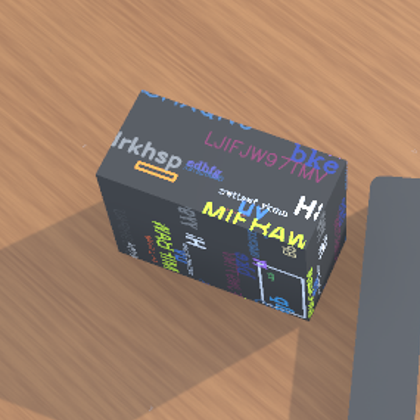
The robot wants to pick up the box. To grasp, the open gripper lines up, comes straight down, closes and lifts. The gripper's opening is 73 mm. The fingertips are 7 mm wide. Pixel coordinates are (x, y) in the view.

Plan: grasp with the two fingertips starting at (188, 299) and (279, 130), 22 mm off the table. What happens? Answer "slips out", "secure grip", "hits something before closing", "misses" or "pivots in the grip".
secure grip
